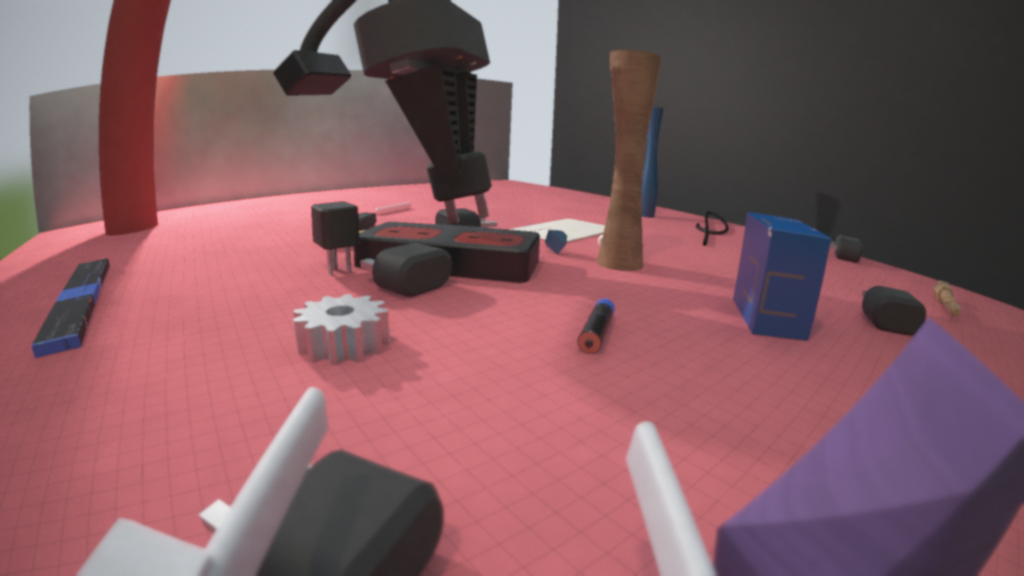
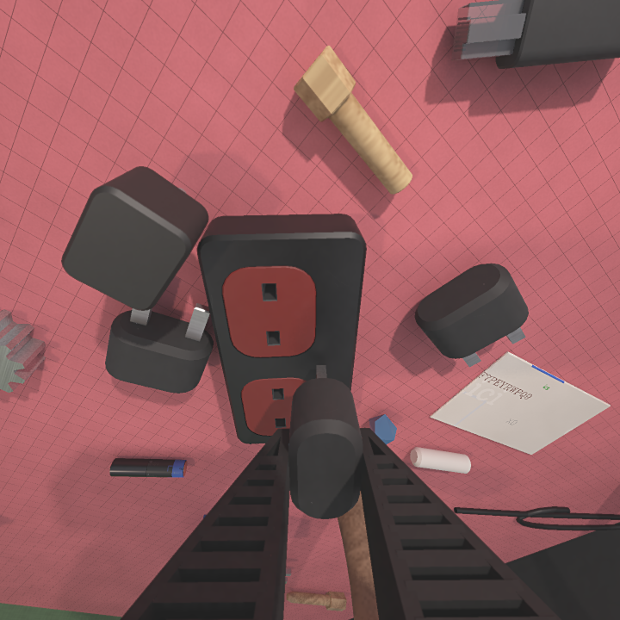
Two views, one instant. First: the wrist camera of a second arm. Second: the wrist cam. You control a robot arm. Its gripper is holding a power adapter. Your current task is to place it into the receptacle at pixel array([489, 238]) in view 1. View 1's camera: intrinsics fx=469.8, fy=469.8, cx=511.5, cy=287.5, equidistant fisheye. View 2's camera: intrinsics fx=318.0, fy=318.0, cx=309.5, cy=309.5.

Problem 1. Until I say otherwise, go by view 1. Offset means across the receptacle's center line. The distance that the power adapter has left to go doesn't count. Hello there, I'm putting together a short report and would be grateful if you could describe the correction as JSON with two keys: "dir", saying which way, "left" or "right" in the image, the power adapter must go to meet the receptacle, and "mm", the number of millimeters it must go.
{"dir": "right", "mm": 13.7}
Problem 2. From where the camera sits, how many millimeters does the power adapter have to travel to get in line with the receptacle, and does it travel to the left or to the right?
13.7 mm, to the right
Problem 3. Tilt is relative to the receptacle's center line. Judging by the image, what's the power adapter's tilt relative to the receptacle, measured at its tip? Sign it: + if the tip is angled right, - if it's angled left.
14°
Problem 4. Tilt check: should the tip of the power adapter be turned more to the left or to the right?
left
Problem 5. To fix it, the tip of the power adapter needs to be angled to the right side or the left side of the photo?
It needs to be angled to the left side.
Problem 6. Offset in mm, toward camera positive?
-23.4 mm
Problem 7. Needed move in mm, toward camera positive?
23.4 mm
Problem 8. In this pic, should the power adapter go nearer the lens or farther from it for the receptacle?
Nearer
